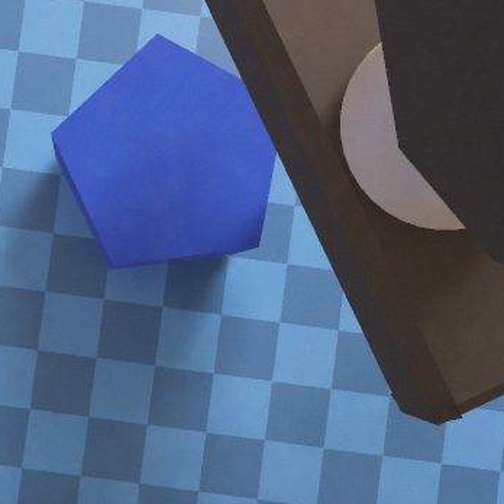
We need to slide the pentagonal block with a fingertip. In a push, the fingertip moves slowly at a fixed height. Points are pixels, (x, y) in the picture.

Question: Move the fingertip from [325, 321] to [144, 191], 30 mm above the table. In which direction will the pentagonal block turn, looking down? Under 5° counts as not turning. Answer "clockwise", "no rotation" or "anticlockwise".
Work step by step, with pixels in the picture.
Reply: In the picture, it goes mostly left.
The center of mass is at [166, 167]. Projected to the push's height, it's at [170, 161].
The push's line passes below the center of mass.
Pushing left, below the center of mass, turns it clockwise.
Answer: clockwise
